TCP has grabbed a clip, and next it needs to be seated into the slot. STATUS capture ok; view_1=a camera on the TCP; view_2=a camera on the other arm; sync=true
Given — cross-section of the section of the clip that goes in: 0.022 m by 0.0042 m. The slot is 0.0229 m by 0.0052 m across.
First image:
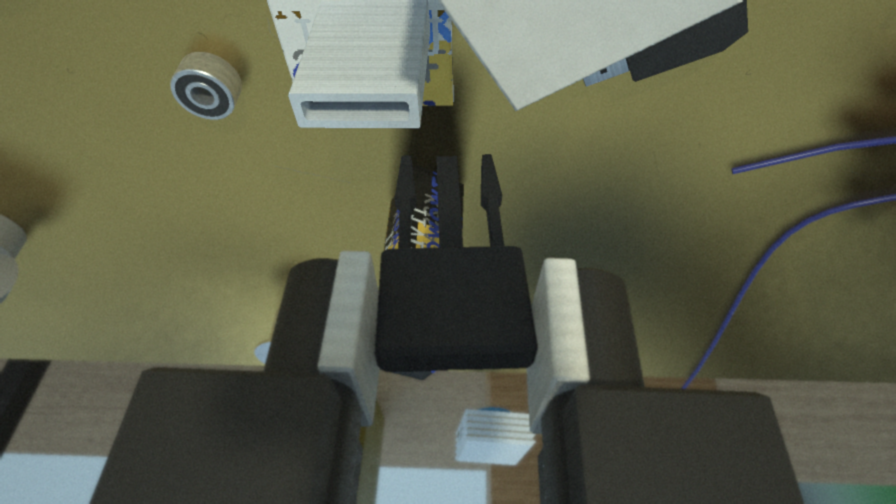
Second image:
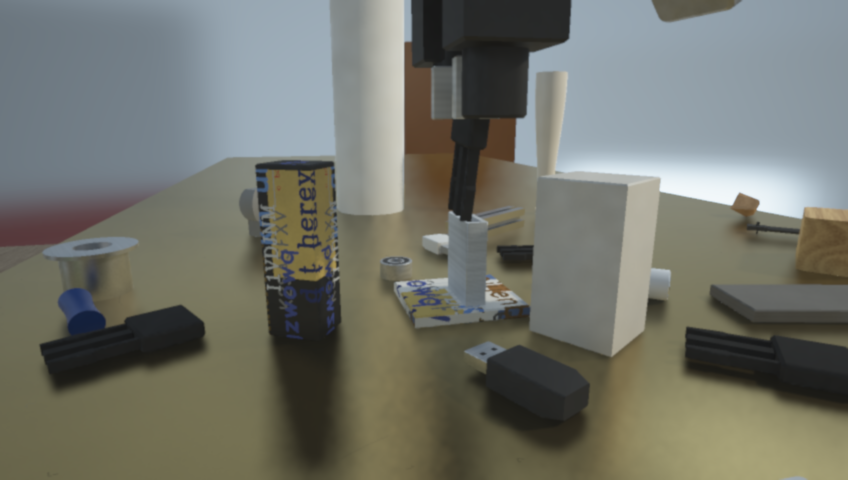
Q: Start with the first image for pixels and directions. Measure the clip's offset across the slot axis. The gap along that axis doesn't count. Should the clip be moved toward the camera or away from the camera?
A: toward the camera
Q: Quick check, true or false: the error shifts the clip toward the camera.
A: False
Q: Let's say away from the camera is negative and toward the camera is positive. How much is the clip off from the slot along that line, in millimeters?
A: -6.0 mm
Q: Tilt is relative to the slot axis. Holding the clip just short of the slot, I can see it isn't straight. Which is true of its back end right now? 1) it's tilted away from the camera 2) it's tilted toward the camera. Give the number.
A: 2
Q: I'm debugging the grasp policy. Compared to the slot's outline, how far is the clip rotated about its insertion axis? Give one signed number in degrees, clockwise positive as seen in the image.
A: 2°
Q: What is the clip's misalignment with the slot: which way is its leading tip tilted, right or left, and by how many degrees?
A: Left, 3 degrees
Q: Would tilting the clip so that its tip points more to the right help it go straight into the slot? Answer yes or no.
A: yes
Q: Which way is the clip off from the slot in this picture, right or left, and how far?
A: Right, 20.9 mm
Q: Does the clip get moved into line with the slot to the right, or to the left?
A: left
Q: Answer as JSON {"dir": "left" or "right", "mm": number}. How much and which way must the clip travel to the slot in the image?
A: {"dir": "left", "mm": 20.9}
